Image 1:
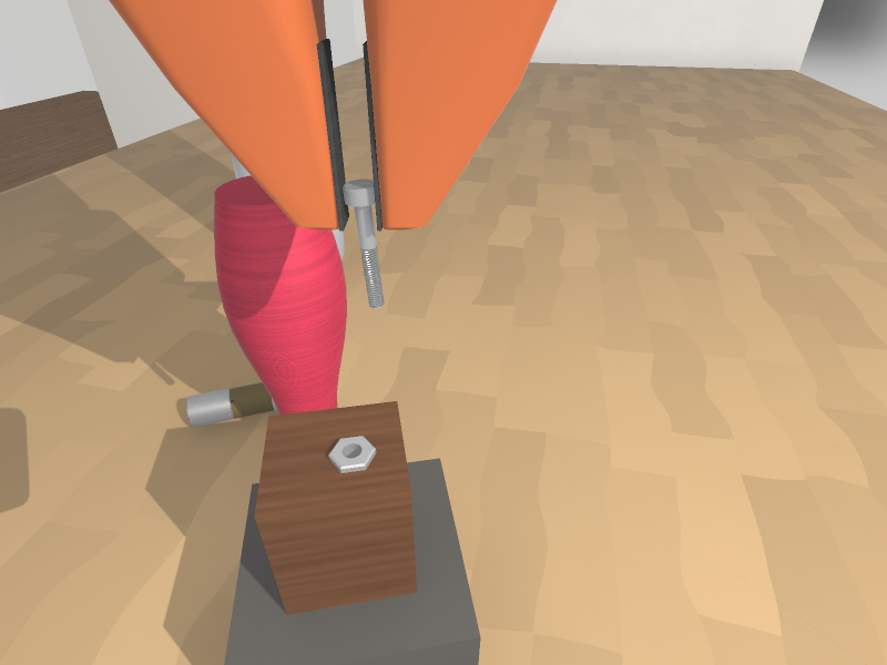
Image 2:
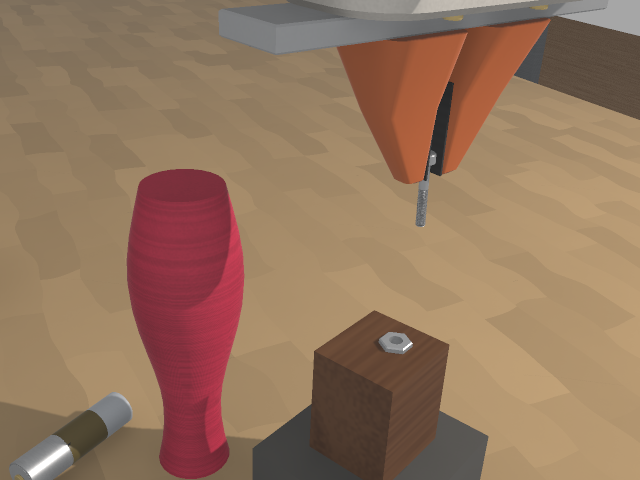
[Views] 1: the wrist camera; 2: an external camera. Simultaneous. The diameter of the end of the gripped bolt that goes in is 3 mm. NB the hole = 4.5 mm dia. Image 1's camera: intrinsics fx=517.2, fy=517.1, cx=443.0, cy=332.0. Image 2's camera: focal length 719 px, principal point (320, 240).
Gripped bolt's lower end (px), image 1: (376, 304)
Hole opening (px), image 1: (352, 450)
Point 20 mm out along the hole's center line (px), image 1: (342, 382)
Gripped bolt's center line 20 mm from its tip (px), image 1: (362, 203)
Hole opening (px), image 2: (395, 340)
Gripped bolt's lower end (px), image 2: (420, 224)
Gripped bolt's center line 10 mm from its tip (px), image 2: (422, 194)
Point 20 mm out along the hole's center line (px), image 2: (402, 285)
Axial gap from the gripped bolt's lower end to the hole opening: 37 mm
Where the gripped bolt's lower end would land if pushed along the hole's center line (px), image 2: (407, 328)
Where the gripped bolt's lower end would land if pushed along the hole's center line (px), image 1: (388, 442)
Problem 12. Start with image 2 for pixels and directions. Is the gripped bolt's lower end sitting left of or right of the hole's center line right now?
Right
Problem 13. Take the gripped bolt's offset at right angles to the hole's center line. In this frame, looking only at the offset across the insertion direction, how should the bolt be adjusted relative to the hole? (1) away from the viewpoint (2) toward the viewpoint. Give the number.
2
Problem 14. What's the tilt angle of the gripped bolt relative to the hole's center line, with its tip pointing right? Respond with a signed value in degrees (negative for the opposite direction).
2
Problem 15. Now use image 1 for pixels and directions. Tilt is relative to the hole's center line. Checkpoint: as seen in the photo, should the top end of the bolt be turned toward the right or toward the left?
right
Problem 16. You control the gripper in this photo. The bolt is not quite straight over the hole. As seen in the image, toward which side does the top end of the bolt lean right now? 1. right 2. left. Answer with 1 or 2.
2
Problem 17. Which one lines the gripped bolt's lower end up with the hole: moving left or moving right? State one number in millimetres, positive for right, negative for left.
-8
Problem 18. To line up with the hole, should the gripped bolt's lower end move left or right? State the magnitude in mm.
Left, 8 mm
